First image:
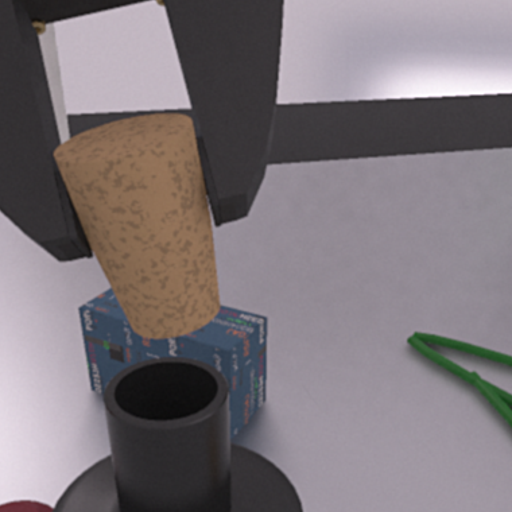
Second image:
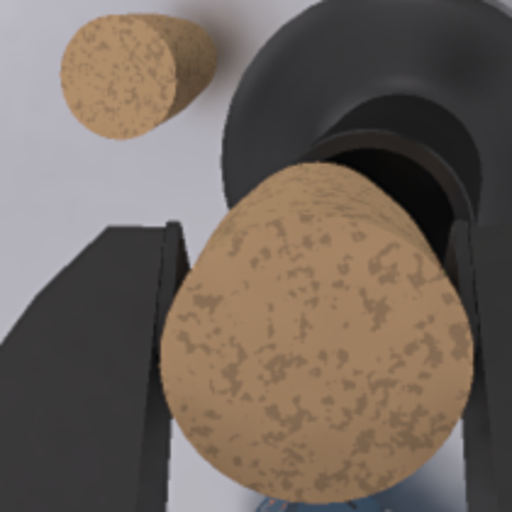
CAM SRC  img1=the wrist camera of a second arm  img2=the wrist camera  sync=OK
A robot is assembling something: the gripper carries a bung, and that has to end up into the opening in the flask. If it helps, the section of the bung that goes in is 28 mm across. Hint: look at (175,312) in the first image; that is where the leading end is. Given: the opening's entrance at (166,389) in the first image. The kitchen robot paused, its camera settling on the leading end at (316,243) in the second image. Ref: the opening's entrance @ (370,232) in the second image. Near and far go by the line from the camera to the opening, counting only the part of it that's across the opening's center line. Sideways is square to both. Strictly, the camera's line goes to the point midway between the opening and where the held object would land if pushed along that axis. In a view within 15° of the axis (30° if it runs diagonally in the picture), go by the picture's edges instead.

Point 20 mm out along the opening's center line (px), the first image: (161,326)
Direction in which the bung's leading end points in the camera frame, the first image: [0.18, 0.81, 0.56]
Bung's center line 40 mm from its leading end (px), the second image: (316,352)
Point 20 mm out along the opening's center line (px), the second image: (351,269)
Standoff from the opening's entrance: 27 mm
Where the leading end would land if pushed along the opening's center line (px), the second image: (347,198)
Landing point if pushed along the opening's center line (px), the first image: (181,399)

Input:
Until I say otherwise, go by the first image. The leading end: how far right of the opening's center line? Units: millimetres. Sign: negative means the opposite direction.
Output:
4

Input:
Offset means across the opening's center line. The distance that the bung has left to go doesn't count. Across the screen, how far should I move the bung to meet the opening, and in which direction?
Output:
4 mm to the left

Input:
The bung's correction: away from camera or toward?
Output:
Away from the camera.

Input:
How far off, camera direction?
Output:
6 mm too close to the camera.

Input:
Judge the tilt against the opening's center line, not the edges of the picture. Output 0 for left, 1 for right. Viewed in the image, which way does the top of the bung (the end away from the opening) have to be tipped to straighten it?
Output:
1

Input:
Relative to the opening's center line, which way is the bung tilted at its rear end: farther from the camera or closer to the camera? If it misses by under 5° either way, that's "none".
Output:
none

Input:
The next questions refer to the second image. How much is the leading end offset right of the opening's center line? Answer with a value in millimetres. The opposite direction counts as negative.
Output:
-6

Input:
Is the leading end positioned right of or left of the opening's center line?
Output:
Left
